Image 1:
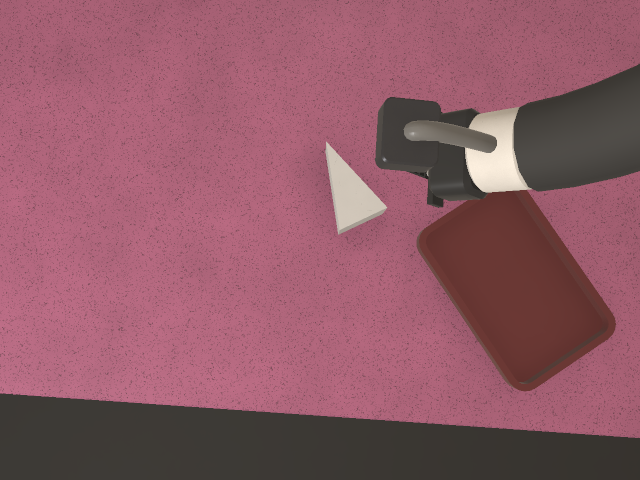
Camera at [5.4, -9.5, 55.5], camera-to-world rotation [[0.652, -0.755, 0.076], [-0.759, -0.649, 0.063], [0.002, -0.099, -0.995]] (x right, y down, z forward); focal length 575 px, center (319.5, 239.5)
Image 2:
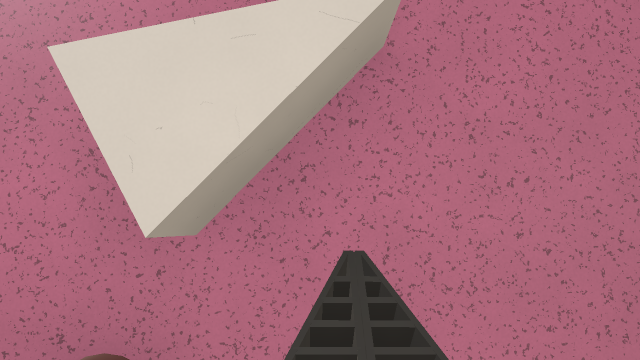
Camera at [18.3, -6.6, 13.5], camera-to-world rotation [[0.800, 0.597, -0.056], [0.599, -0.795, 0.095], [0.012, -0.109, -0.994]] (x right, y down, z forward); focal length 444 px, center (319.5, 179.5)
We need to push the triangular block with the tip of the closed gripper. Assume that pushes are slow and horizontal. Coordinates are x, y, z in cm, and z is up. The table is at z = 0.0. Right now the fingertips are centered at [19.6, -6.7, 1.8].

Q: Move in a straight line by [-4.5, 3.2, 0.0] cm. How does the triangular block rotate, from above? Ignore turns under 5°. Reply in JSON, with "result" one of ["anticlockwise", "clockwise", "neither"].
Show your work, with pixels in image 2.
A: The push goes from [352, 261] to [288, 66].
In image 2, it goes mostly up.
The center of mass is at [222, 107].
The push's line passes right of the center of mass.
Pushing up, right of the center of mass, turns it counterclockwise.
Answer: {"result": "anticlockwise"}

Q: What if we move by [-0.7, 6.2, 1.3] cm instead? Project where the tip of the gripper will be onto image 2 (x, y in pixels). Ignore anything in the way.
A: [485, 43]

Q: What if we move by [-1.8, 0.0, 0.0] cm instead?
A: [297, 220]
